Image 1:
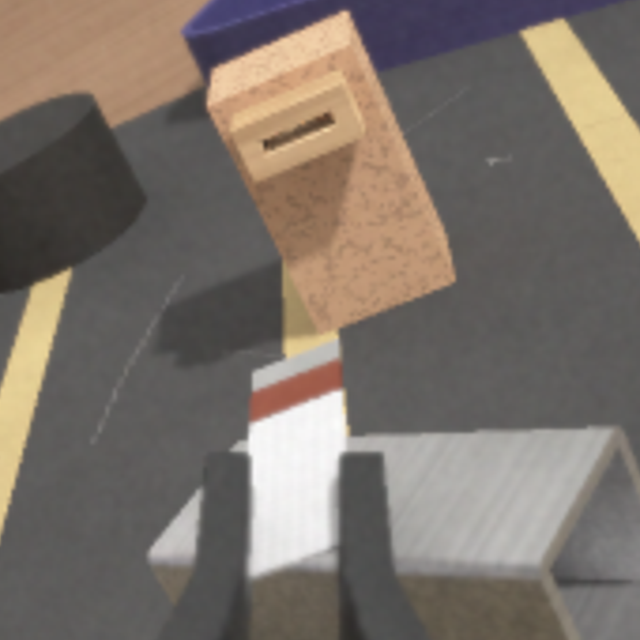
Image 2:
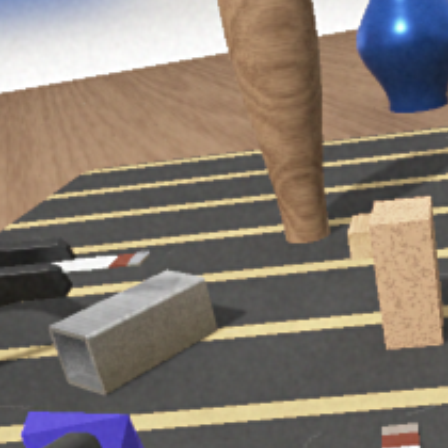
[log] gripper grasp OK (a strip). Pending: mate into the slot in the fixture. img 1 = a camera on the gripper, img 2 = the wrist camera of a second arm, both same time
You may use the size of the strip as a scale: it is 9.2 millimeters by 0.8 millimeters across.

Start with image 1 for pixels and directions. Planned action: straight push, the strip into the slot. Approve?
Yes. It's lined up and straight, so slide it straight in.
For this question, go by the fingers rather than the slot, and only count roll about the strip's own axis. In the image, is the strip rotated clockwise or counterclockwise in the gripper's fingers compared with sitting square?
counterclockwise
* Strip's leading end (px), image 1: (297, 358)
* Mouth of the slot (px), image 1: (297, 134)
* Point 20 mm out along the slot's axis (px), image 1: (297, 188)
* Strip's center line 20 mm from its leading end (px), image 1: (295, 467)
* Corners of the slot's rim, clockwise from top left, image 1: (260, 142), (329, 113), (335, 125), (266, 154)
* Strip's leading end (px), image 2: (144, 258)
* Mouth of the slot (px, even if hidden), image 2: (352, 237)
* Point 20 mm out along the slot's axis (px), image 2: (287, 243)
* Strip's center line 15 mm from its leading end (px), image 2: (98, 262)
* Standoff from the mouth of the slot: 64.7 mm
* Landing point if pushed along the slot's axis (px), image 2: (352, 237)
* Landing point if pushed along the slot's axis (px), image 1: (298, 134)
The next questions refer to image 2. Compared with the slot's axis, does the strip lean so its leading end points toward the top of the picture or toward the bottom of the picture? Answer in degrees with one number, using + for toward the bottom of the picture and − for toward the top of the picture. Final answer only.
0
